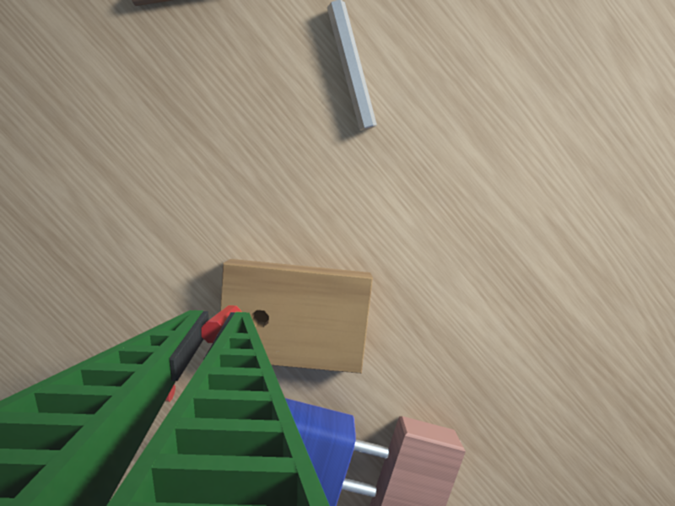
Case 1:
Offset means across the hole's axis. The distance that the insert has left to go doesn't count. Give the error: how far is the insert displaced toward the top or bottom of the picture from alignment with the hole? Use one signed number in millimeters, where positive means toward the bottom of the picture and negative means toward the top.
-5 mm
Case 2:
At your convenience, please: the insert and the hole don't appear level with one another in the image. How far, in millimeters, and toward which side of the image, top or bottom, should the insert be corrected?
Toward the bottom, 5 mm
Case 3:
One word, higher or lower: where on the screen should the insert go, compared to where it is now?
lower
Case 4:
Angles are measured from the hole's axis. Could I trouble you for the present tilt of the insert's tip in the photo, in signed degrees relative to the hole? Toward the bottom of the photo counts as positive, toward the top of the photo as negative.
+5°
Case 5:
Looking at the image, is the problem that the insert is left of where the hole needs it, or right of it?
It's left of it.
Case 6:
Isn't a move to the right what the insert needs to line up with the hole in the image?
Yes
